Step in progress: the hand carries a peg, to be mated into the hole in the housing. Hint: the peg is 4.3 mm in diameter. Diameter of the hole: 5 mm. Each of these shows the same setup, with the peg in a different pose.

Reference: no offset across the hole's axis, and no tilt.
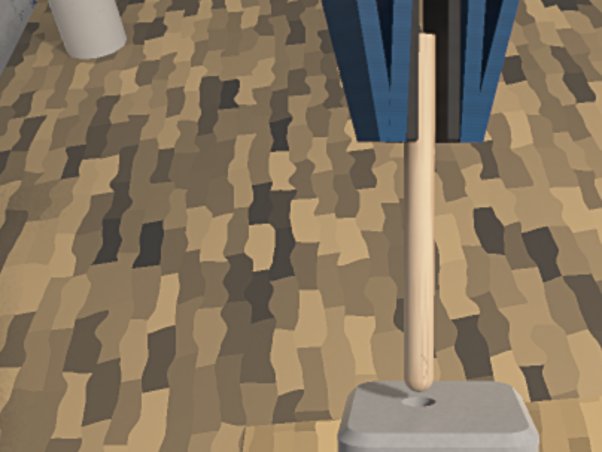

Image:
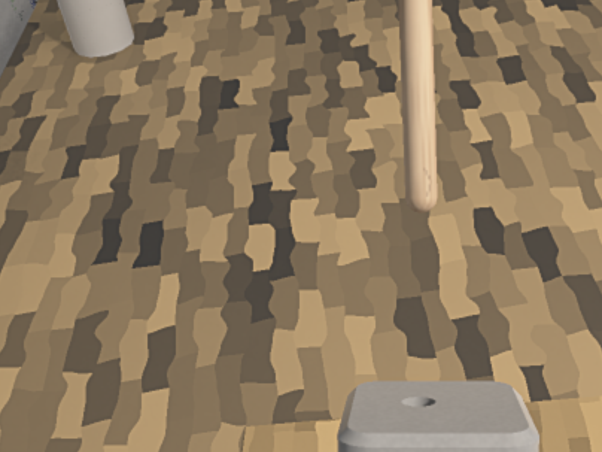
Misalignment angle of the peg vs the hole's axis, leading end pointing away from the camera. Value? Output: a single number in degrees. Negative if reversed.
2
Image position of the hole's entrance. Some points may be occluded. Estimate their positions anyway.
(418, 401)
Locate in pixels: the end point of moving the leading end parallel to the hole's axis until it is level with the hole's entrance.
(421, 409)
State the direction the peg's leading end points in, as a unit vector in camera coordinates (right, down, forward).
[0.03, 0.97, 0.23]

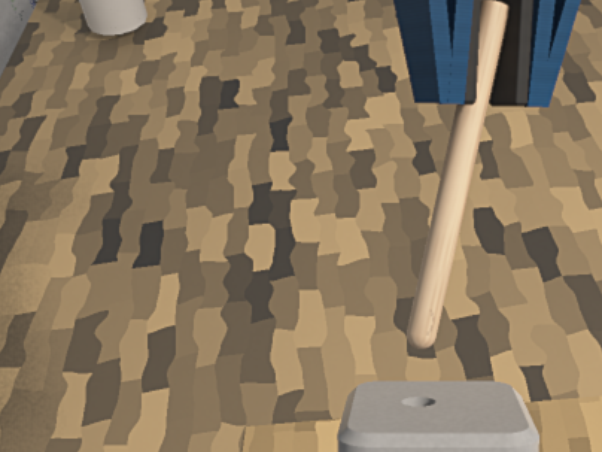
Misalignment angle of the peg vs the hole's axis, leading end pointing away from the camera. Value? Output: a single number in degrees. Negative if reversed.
-7
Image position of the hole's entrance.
(418, 401)
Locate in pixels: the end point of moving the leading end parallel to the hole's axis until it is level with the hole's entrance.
(418, 401)
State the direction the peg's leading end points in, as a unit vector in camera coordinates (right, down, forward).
[-0.21, 0.97, 0.08]

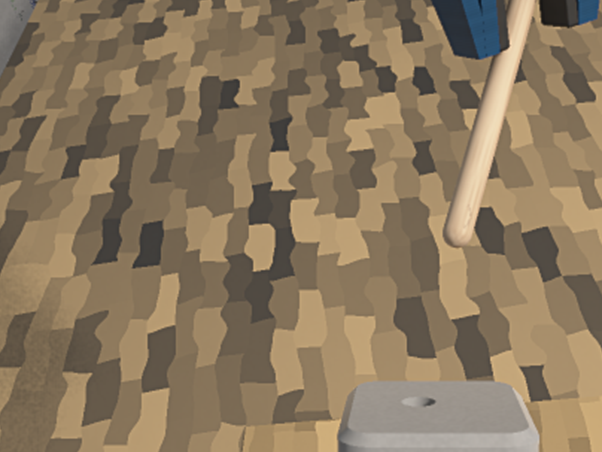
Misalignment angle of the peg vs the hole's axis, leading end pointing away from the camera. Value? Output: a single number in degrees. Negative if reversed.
-28
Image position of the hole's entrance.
(418, 401)
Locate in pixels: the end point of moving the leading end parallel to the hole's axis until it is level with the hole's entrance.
(452, 395)
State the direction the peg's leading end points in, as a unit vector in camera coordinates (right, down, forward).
[-0.27, 0.92, -0.27]

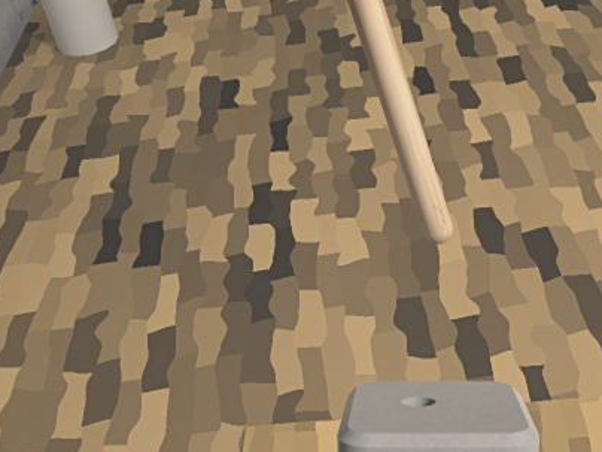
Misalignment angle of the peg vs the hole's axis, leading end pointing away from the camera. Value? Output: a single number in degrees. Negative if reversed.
10
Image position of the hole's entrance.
(418, 401)
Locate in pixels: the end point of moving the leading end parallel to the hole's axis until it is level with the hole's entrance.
(441, 399)
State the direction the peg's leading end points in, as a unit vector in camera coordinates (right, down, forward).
[0.31, 0.89, 0.35]

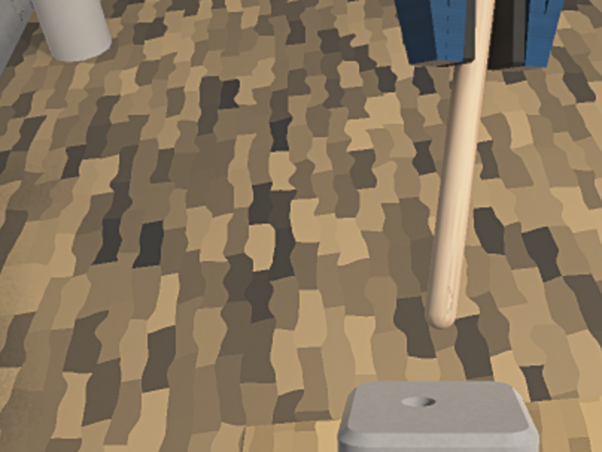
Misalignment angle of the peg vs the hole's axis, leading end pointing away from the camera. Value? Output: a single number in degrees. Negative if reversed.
-7
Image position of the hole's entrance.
(418, 401)
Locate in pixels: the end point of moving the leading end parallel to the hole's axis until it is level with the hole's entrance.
(438, 413)
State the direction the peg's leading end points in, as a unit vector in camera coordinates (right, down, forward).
[-0.12, 0.99, 0.08]
